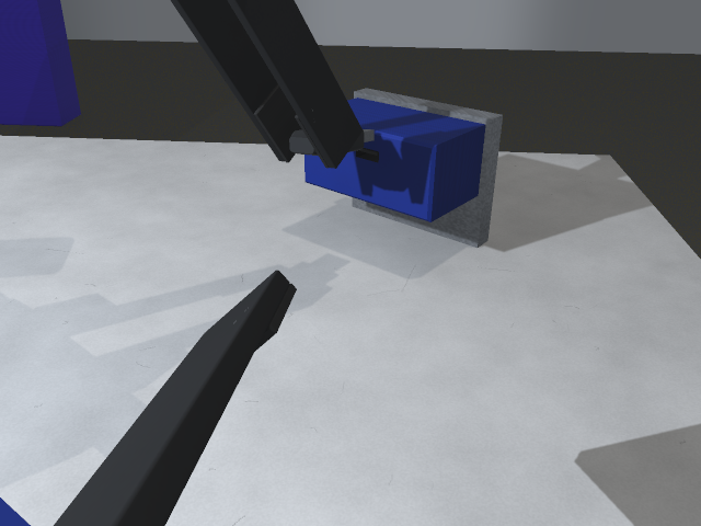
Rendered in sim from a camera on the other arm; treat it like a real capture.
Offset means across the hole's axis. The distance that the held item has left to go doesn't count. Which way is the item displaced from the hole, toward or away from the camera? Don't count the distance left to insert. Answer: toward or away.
toward

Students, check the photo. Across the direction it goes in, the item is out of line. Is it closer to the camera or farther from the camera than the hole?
Closer

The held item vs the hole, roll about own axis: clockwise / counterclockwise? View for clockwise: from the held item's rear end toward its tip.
Counterclockwise

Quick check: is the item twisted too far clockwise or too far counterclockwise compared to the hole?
counterclockwise

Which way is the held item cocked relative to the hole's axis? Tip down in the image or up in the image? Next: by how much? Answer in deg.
5° down

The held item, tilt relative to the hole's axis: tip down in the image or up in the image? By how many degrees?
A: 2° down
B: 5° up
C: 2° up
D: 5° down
D

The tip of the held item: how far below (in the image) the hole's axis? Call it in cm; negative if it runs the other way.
-0.86

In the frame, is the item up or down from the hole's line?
It's up from the line in the frame.

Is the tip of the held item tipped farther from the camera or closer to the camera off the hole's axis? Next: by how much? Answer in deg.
6° farther

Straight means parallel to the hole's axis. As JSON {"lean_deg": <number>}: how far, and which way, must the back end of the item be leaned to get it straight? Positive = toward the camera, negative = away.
{"lean_deg": -6}

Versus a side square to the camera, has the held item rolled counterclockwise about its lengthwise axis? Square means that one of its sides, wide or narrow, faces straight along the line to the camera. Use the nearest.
No

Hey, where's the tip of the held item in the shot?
[362, 134]

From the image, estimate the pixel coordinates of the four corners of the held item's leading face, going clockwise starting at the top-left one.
[351, 128], [374, 129], [374, 140], [351, 138]

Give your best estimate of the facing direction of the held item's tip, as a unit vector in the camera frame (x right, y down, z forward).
[0.59, -0.25, 0.77]

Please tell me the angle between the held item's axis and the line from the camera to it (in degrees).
36

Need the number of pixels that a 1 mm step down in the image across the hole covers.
2.3

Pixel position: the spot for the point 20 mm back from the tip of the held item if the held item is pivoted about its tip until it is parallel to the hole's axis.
[332, 145]

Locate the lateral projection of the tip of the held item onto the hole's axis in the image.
[362, 156]

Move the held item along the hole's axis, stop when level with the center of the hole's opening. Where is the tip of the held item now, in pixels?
[367, 132]

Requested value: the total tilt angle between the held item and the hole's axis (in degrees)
8
